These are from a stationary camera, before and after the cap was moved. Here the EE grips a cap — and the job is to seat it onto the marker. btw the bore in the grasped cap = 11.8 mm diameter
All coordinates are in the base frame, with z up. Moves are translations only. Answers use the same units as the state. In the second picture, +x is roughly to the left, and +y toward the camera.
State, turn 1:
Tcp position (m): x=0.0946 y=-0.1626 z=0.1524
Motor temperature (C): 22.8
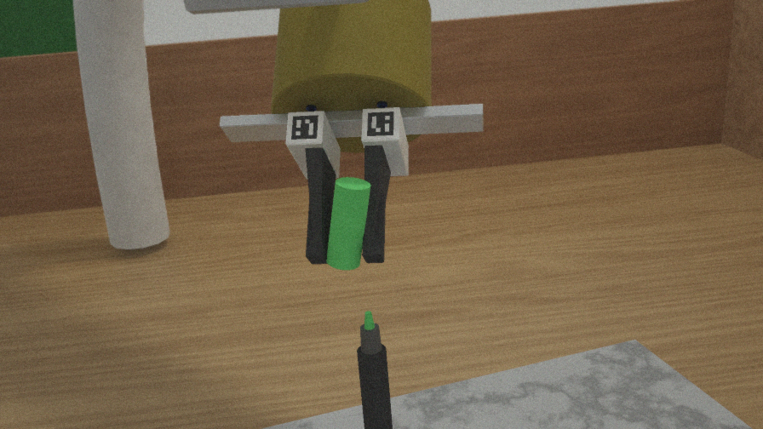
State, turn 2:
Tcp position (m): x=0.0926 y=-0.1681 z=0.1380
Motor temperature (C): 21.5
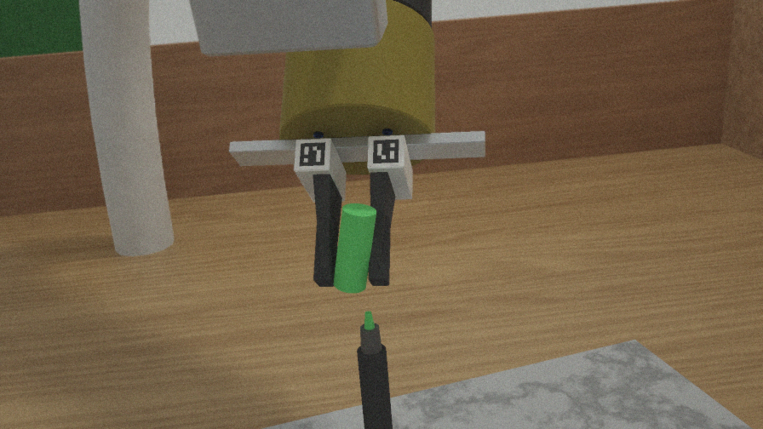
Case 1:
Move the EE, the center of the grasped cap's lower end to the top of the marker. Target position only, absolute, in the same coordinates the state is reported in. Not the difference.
x=0.0849 y=-0.1705 z=0.1216
